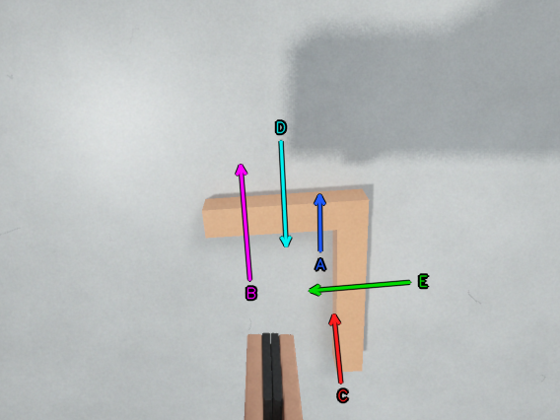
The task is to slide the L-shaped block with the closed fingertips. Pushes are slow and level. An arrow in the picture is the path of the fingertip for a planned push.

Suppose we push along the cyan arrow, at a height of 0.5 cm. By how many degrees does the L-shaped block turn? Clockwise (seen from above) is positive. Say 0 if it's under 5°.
-13
